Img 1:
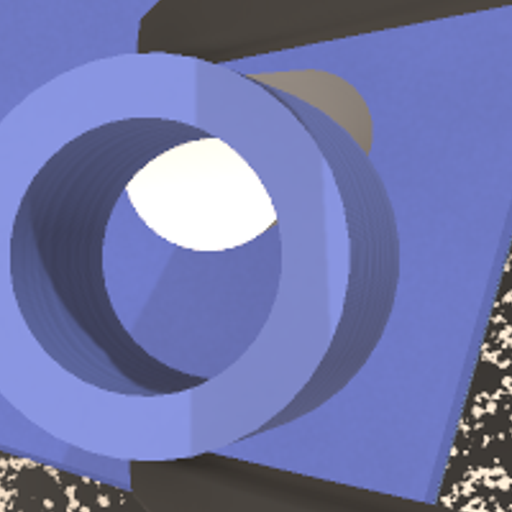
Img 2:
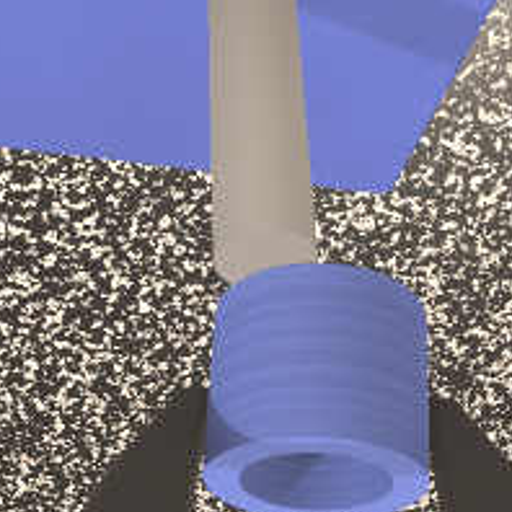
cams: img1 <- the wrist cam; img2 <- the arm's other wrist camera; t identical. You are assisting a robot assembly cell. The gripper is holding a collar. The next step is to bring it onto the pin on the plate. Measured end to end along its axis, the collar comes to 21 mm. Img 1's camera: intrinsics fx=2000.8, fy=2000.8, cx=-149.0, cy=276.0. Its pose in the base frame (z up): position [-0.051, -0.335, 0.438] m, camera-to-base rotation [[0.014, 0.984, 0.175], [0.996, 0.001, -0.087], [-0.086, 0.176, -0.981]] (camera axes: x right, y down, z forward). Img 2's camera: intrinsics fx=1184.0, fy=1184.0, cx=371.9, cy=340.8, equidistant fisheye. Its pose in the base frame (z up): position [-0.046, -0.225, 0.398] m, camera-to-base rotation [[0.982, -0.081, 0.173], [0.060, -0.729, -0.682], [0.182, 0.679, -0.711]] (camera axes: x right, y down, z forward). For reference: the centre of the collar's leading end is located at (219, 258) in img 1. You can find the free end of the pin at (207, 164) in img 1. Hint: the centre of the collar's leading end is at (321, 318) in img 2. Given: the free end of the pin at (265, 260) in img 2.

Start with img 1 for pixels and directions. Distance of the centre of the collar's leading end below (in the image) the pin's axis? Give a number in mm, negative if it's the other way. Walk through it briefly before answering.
Leading end at (219, 258), pin at (207, 164)
Gap along the axis ≈ 10.9 mm
Pushed straight on, it lands at (243, 244)
Its miss has a component of 78.3 px toward the bottom of the picture
Scale that way ≈ 12.87 px/mm
Offset = 78.3 / 12.87 = 6.1 mm
=> 6.1
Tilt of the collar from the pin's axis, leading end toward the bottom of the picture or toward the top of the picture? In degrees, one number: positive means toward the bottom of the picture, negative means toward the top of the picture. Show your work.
Leading end at (219, 258)
20 mm back along its center line: (147, 257)
If it were straight, that would be at (165, 289)
The difference has a component of 31.9 px toward the top of the picture
At about 15.74 px/mm, that's 31.9 / 15.74 = 2.0 mm
Its back end leans asin(2.0 / 20) = 6° that way, so its leading end points toward the bottom of the picture
=> 6
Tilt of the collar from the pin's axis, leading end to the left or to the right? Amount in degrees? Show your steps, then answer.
Leading end at (219, 258)
20 mm back along its center line: (147, 257)
If it were straight, that would be at (165, 289)
The difference has a component of 18.3 px to the left
At about 15.71 px/mm, that's 18.3 / 15.71 = 1.2 mm
Its back end leans asin(1.2 / 20) = 3° that way, so its leading end points to the right
=> 3° right
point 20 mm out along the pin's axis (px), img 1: (156, 181)
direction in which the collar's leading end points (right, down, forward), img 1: [0.39, 0.00, 0.92]
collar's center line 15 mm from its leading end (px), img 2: (317, 431)
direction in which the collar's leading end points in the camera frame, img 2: [0.01, -0.88, 0.48]
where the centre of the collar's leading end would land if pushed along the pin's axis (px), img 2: (314, 245)
